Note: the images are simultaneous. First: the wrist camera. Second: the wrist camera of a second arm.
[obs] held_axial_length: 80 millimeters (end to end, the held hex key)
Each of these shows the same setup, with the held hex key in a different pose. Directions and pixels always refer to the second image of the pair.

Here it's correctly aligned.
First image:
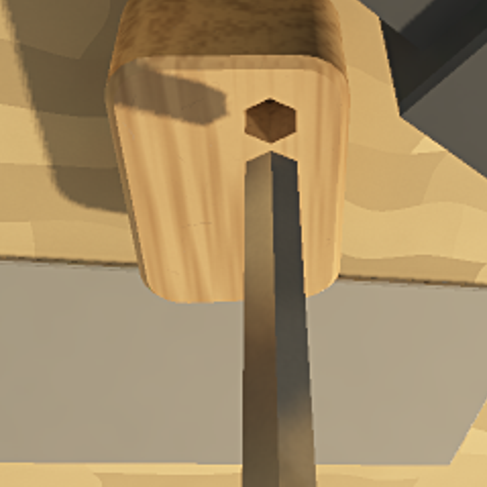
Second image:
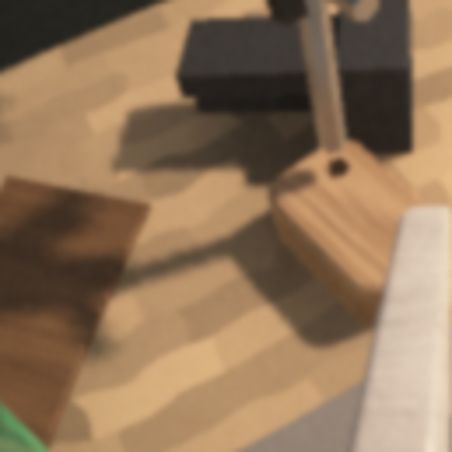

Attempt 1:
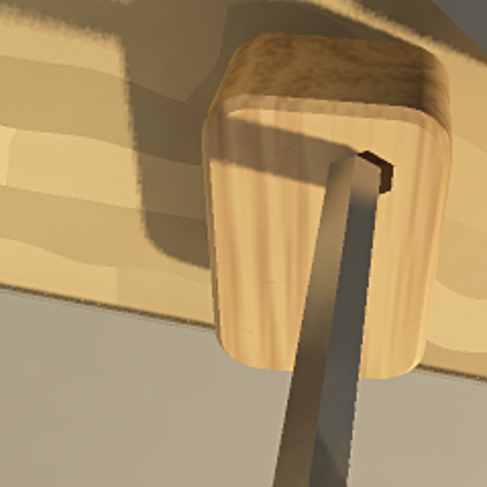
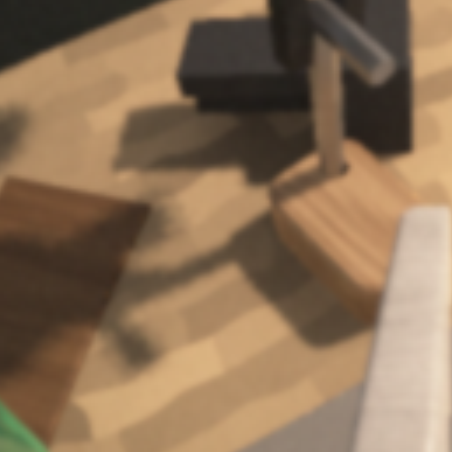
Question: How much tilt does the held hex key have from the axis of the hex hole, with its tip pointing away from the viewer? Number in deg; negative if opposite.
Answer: 6.7
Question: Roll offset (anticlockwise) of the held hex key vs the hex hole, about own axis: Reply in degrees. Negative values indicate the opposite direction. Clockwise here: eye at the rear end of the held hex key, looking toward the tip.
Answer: 0.0
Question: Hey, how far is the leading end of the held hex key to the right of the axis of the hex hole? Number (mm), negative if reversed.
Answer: -1.7

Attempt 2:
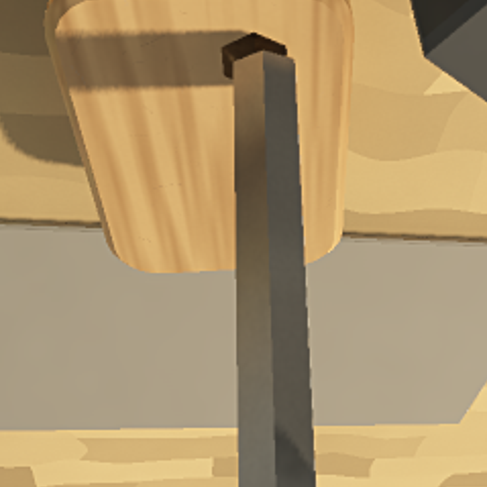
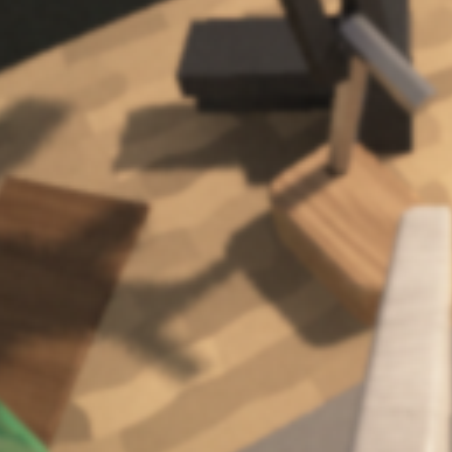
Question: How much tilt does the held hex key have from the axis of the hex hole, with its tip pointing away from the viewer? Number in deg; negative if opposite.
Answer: 14.9
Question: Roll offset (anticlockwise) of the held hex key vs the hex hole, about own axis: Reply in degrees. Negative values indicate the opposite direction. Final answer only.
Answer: 2.7
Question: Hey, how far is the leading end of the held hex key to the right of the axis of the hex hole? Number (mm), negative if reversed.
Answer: 1.1
